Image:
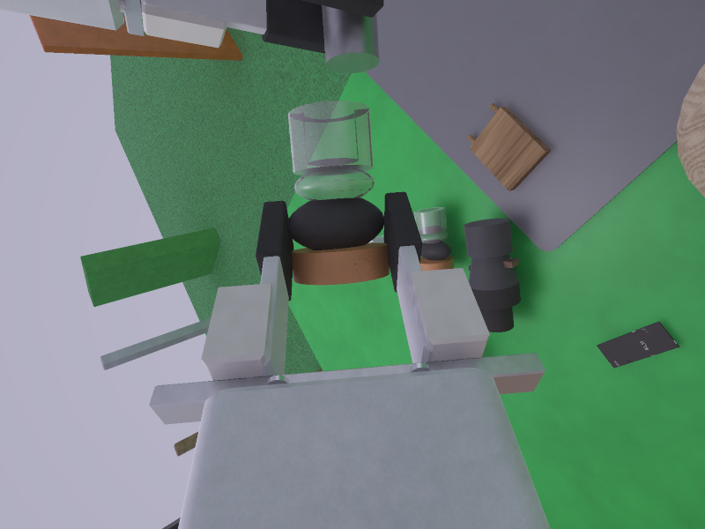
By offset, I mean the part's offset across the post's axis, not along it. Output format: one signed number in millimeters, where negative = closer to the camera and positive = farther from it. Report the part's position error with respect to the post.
4.3

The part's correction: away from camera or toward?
Toward the camera.

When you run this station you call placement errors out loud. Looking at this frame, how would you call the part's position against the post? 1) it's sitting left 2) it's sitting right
1
